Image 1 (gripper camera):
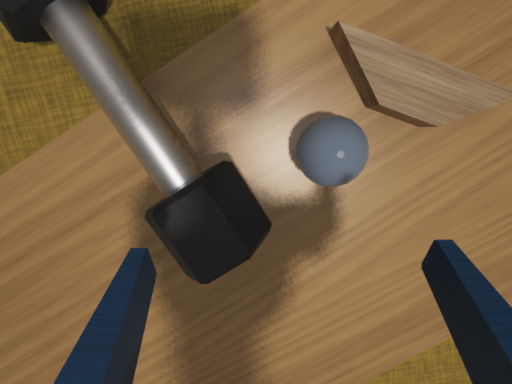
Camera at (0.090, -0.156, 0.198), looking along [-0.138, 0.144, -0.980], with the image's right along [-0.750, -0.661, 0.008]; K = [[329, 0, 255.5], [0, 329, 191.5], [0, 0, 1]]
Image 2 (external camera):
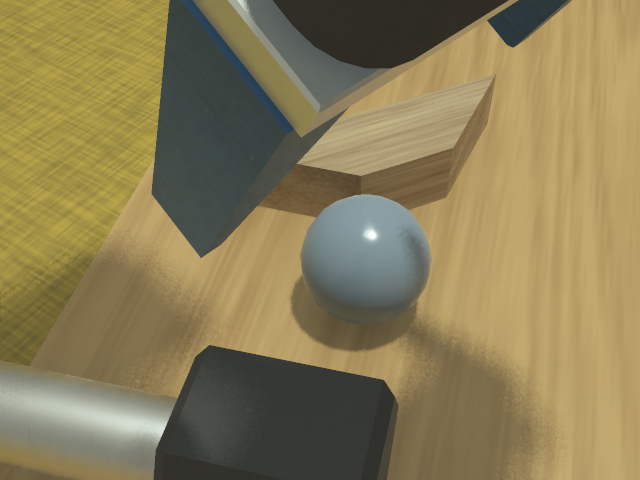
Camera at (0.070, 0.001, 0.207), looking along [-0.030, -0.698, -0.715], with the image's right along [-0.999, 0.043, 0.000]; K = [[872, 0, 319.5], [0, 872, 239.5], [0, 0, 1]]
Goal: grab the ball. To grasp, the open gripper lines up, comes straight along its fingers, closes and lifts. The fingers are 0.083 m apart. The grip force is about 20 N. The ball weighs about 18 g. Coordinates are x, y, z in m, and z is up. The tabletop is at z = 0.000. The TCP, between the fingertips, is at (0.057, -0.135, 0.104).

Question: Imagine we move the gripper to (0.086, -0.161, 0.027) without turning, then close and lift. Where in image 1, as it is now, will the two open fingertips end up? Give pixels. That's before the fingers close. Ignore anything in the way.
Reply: (183, 125) and (346, 121)

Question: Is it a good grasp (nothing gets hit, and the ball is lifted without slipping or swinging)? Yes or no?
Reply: No

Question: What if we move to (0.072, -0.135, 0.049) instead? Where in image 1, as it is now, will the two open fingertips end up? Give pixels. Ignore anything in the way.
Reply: (161, 190) and (341, 185)

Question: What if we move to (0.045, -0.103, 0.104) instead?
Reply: (119, 351) and (378, 344)
